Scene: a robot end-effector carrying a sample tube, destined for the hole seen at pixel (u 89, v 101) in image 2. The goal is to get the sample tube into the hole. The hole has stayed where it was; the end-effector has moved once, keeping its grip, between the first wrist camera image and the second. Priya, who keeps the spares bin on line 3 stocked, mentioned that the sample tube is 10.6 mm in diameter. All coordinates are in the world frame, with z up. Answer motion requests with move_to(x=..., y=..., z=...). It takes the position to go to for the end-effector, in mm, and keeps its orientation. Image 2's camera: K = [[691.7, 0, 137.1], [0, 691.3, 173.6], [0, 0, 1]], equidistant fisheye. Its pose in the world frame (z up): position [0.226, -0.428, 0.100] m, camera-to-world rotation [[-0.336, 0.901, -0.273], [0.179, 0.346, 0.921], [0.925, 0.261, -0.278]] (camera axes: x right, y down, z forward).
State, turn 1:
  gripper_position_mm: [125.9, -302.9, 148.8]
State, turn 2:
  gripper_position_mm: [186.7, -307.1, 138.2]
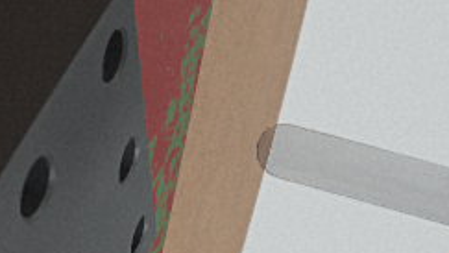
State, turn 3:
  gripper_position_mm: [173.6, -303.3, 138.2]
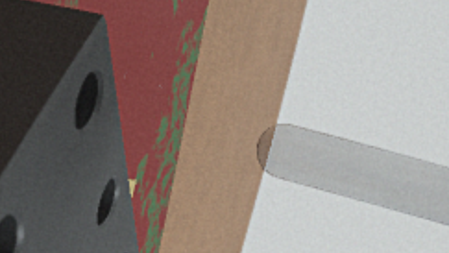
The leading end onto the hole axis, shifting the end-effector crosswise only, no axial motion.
move_to(x=173.8, y=-303.5, z=138.2)
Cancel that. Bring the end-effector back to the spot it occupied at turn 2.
move_to(x=186.7, y=-307.1, z=138.2)
